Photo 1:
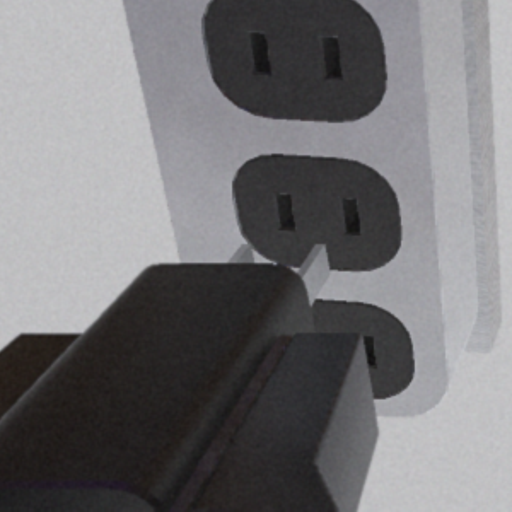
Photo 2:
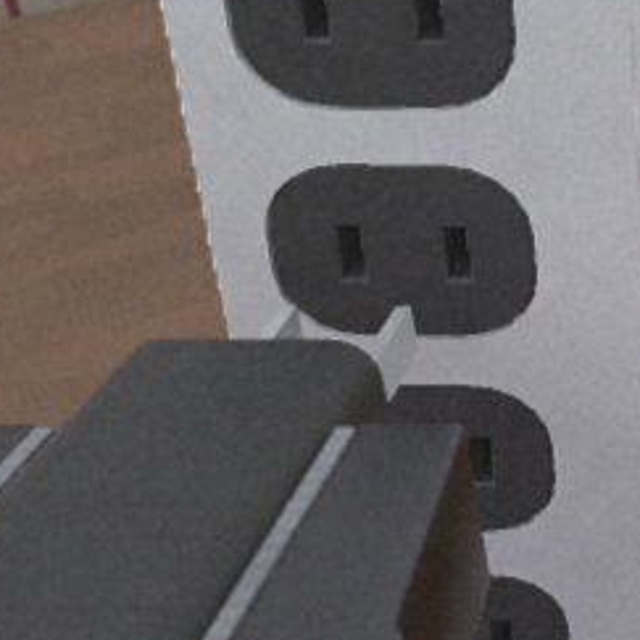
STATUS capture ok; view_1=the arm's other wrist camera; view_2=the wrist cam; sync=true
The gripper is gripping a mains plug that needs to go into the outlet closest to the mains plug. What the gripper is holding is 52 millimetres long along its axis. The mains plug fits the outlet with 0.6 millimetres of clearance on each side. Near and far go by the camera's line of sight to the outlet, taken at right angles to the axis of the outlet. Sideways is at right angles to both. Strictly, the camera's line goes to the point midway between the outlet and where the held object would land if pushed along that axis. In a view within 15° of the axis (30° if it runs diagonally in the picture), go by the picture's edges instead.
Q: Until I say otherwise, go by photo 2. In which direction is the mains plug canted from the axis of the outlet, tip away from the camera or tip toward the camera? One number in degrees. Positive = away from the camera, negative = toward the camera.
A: -1.6
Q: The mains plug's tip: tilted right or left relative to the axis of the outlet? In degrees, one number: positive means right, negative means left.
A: 2.3
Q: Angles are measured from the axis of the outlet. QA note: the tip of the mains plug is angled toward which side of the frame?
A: Right
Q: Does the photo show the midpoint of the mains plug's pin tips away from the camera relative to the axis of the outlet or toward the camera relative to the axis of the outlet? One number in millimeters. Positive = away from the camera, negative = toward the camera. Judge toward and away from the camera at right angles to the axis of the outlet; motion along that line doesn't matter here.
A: 0.9
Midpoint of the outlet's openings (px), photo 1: [317, 214]
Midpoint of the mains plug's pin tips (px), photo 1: [287, 257]
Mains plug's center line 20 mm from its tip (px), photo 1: [224, 347]
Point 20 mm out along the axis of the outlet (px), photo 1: [259, 288]
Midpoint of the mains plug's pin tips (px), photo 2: [352, 327]
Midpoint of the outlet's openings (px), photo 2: [403, 254]
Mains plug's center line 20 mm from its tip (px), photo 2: [257, 467]
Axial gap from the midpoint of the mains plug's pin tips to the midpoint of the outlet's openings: 12.7 mm
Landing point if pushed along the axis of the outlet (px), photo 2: [395, 257]
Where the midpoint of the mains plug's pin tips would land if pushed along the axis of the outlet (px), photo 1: [322, 213]
